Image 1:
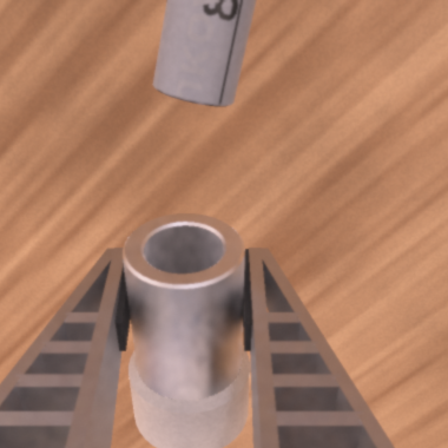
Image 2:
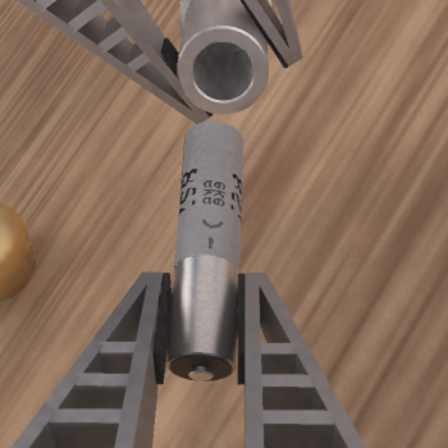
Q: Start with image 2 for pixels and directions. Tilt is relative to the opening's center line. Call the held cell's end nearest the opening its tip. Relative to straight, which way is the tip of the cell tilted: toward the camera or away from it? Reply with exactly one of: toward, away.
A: toward

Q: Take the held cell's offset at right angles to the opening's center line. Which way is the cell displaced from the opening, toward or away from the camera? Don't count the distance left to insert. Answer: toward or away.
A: away

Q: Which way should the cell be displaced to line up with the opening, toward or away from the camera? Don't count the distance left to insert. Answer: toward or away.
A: toward

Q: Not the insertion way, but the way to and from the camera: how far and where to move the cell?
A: 2.1 mm closer to the camera

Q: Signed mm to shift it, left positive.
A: -0.9 mm
